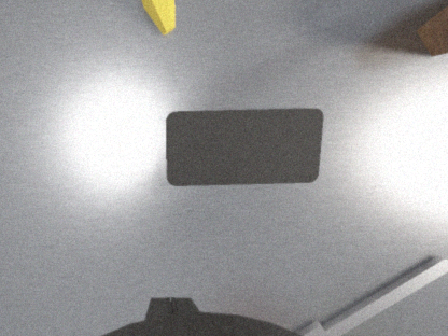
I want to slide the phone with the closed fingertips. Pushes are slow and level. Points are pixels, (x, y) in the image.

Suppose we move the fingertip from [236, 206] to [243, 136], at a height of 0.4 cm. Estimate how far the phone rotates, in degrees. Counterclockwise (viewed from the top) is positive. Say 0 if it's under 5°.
0
